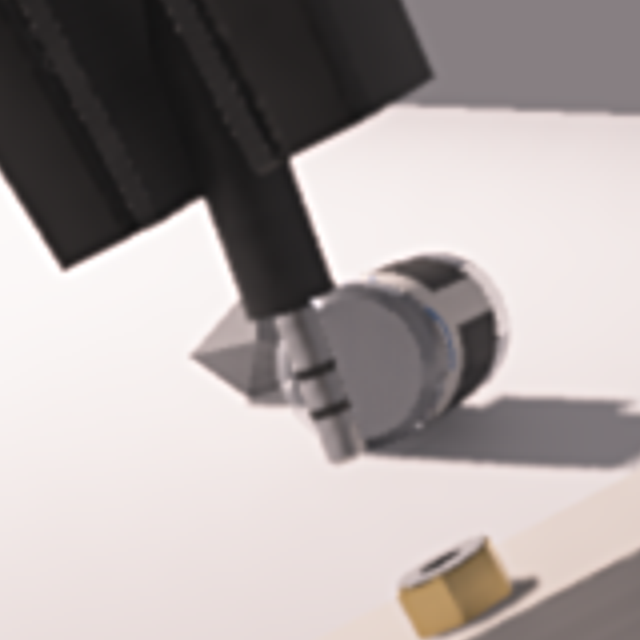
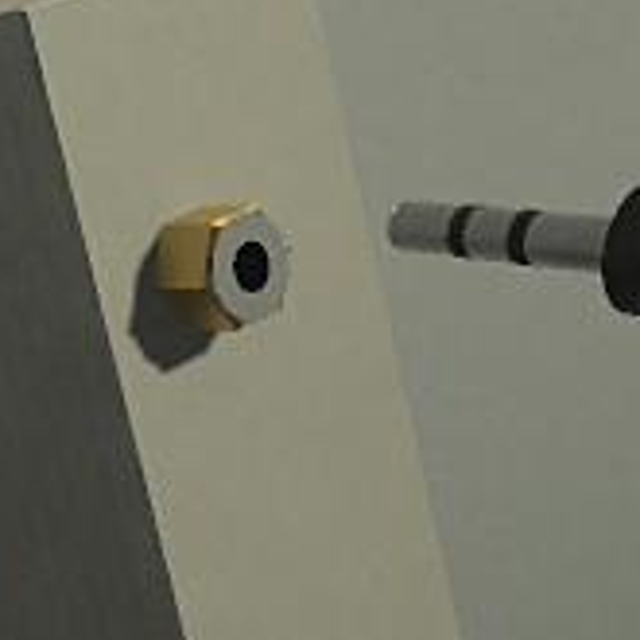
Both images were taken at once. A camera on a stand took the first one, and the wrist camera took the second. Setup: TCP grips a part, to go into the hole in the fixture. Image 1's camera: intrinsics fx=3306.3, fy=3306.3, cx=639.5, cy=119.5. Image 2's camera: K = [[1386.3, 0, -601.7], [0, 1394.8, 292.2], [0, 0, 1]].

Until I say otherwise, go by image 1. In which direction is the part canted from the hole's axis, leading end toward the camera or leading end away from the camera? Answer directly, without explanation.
away
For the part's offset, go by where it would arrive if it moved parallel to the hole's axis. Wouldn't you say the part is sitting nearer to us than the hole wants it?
No
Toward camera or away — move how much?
0.7 mm toward the camera.
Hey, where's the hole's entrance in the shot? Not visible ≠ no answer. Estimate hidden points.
(440, 562)
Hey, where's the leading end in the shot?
(348, 459)
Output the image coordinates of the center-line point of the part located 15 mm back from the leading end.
(288, 292)
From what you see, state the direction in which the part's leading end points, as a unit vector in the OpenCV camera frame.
[0.33, 0.94, 0.11]
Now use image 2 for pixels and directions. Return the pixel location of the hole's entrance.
(251, 266)
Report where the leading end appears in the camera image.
(398, 224)
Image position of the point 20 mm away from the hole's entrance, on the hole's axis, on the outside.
(548, 261)
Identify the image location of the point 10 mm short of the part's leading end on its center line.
(565, 241)
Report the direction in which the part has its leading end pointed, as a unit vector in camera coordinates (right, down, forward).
[-0.39, -0.15, 0.91]
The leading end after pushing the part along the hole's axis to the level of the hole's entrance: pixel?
(245, 231)
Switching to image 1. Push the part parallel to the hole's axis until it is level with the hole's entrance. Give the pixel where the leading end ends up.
(411, 576)
